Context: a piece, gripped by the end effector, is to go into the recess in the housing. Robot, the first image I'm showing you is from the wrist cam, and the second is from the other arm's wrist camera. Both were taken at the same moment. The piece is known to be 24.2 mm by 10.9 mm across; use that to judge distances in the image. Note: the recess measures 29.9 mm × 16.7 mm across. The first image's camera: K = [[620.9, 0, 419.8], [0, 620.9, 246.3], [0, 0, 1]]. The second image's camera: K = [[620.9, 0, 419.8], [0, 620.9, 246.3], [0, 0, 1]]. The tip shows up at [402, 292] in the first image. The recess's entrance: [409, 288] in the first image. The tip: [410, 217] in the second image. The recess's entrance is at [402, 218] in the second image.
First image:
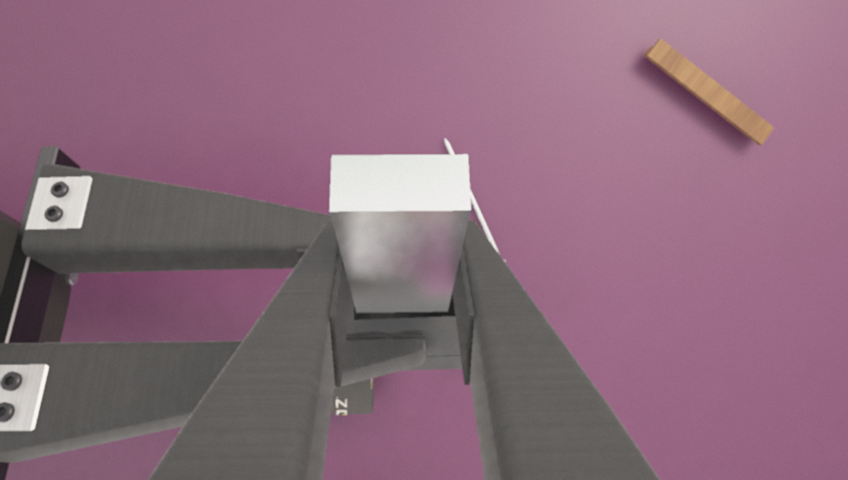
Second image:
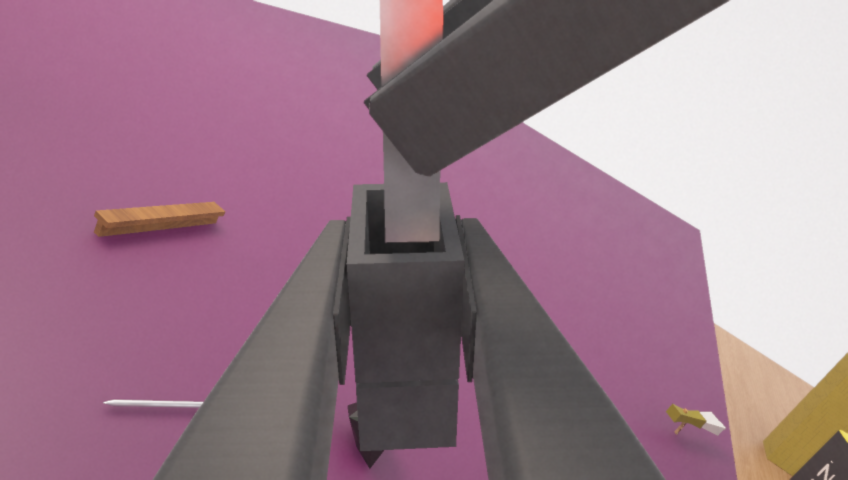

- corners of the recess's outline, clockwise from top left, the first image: [355, 261], [463, 257], [466, 315], [353, 319]
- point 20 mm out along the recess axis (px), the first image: [403, 261]
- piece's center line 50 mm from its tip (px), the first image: [400, 213]
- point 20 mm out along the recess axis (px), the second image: [401, 133]
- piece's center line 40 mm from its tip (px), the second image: [408, 27]
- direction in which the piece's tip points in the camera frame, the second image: [0.00, 0.90, 0.44]
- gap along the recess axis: 1.1 mm
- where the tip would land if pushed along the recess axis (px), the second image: [410, 222]
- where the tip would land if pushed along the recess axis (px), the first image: [402, 293]
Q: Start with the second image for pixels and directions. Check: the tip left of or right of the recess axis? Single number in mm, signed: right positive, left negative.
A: 1.6
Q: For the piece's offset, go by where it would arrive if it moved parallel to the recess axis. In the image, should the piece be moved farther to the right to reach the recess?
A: No
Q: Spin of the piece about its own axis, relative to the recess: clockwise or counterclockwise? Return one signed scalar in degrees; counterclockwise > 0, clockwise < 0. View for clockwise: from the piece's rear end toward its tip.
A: 0
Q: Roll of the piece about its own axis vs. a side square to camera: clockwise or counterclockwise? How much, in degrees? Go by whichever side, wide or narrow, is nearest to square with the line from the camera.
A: counterclockwise, 2°
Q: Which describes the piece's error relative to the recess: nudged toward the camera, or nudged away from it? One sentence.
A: It's nudged toward the camera.
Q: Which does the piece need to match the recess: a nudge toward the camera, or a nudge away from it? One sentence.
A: It needs a nudge away from the camera.
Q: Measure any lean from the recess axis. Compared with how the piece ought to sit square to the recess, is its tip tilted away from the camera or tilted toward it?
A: Toward it
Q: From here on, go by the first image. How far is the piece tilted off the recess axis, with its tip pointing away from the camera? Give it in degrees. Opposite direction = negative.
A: 1
